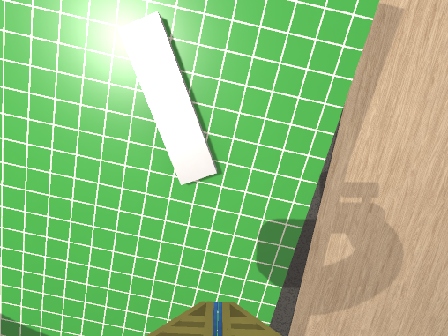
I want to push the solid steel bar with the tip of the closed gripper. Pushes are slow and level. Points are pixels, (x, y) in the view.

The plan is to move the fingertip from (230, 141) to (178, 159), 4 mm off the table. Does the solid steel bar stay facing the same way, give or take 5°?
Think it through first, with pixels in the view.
In the view, it goes mostly left.
The center of mass is at (171, 105).
The push's line passes below the center of mass.
Pushing left, below the center of mass, turns it clockwise.
Answer: No
